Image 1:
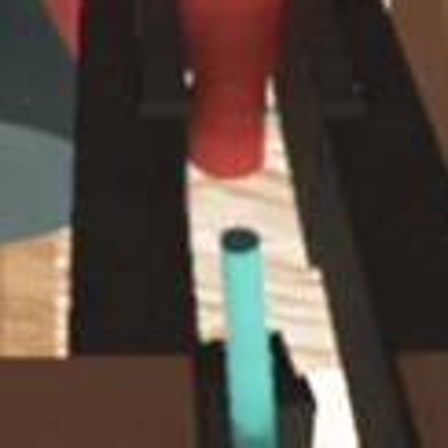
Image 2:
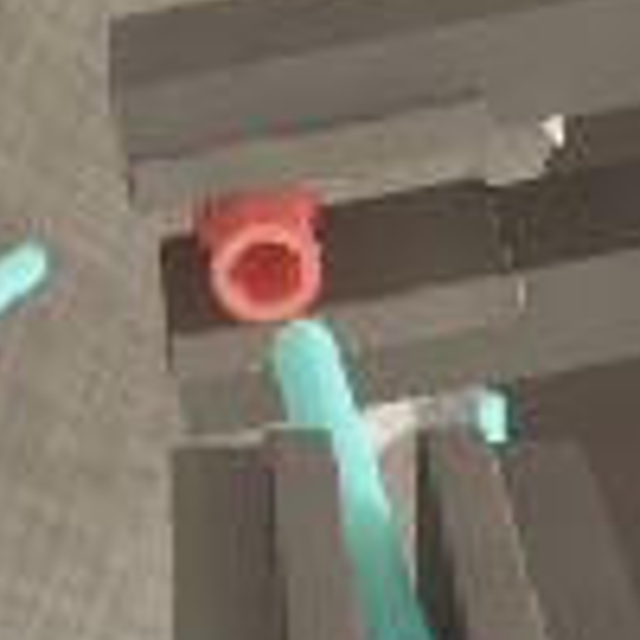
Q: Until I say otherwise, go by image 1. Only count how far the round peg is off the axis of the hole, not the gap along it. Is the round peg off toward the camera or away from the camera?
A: toward the camera

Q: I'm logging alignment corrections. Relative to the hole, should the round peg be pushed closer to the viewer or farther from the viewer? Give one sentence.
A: It should be pushed farther from the viewer.

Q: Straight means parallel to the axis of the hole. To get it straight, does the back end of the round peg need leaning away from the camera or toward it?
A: Away from the camera

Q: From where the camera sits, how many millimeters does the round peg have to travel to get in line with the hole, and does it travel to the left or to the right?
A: 2 mm, to the left

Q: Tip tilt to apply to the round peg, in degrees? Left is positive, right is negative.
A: -5°
